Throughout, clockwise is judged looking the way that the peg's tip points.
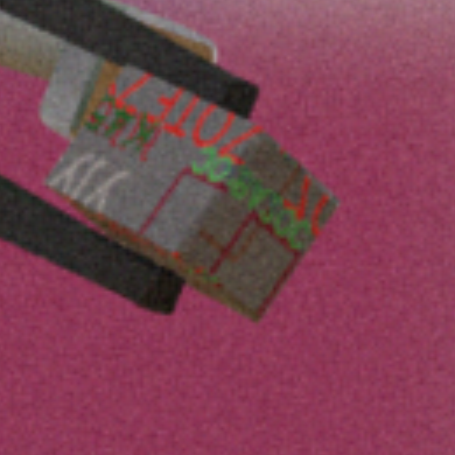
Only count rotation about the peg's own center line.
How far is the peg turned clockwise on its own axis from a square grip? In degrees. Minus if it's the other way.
-18
